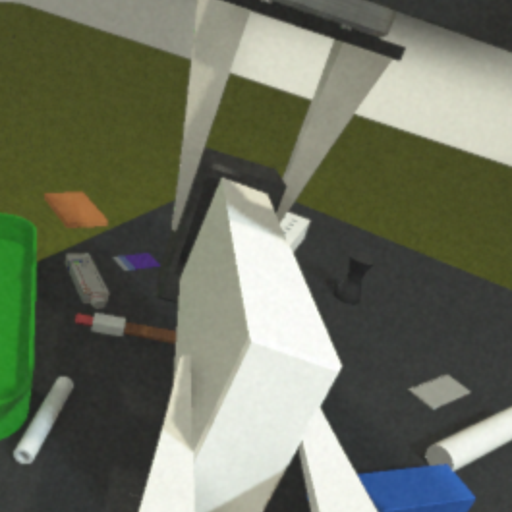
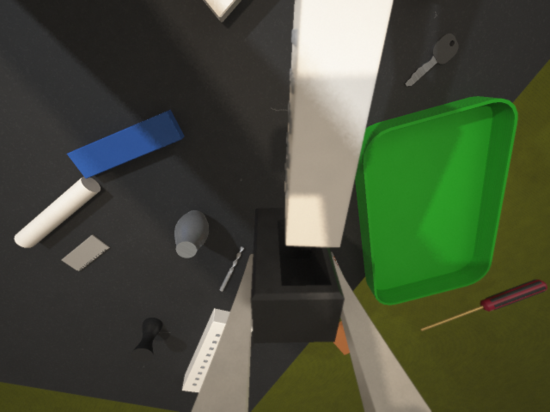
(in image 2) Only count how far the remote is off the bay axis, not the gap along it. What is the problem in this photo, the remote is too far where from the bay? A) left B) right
B

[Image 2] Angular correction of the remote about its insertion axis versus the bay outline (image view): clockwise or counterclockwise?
counterclockwise

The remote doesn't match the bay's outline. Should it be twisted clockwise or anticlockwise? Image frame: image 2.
anticlockwise

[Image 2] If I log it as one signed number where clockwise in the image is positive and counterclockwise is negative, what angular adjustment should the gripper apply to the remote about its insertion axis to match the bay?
-3.2°

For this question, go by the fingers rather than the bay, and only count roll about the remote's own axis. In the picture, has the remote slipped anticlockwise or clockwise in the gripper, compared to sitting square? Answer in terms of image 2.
clockwise

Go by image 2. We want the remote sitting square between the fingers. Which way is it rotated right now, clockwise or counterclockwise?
Right now it's rotated clockwise, by 22.0°.

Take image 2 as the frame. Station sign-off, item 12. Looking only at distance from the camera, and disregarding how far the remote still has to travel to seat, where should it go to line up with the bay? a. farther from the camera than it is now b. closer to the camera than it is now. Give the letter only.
a
